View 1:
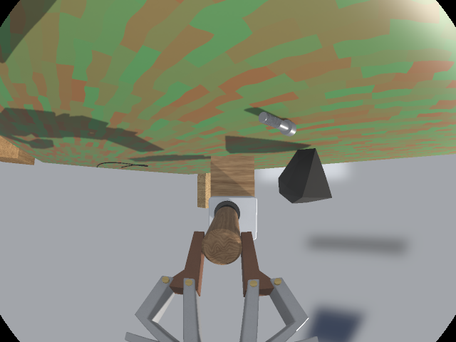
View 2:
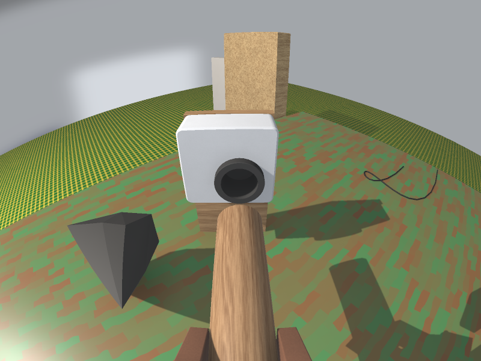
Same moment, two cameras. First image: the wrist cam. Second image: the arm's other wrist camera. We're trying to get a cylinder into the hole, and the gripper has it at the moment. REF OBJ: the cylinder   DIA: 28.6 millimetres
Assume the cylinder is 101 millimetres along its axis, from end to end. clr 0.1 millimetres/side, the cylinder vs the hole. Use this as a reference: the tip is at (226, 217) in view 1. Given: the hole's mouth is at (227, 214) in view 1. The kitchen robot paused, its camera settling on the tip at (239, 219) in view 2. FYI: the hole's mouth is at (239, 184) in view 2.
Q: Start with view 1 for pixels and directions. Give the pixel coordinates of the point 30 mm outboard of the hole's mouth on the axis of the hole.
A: (226, 217)
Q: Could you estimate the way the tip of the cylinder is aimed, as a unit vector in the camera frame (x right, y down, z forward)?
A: [0.03, 0.05, 1.00]
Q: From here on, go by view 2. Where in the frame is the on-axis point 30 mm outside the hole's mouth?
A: (239, 210)
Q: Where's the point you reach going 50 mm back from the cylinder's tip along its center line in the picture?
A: (241, 286)
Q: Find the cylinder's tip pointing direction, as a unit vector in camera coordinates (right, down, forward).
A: [-0.03, -0.54, 0.84]
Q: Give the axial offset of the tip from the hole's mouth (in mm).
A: 37 mm
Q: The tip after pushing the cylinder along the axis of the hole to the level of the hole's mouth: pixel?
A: (239, 186)
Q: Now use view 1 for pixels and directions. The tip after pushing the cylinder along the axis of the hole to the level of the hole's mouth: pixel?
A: (227, 212)
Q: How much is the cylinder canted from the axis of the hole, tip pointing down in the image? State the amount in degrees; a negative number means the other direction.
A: -2
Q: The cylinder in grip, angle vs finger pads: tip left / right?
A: right
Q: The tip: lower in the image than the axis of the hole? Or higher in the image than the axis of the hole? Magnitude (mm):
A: higher, 2 mm
